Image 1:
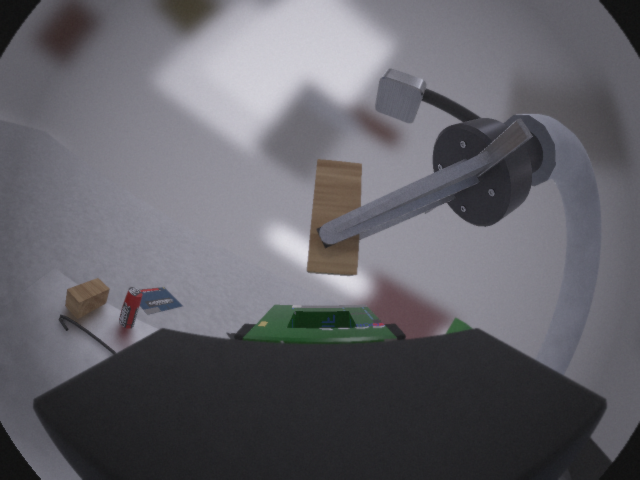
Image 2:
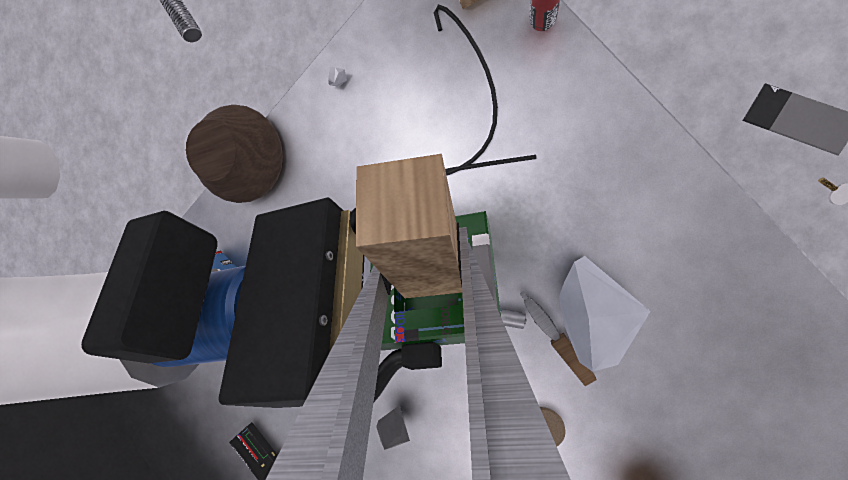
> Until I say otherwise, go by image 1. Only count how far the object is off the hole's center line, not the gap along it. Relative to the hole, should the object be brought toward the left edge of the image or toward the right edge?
It should be brought toward the left edge.
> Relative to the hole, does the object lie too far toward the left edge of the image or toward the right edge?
It lies too far toward the right edge.
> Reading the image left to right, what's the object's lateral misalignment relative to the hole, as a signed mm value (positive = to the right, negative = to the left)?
+4 mm
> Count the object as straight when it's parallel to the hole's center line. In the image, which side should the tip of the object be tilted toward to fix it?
Right
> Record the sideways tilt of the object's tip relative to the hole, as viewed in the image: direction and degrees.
Left, 5°
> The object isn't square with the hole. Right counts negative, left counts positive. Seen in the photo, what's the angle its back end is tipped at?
-5°
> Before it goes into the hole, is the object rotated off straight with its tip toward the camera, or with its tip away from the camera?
It's rotated with its tip toward the camera.
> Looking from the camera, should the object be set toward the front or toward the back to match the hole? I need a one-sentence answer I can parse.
It should be set toward the front.
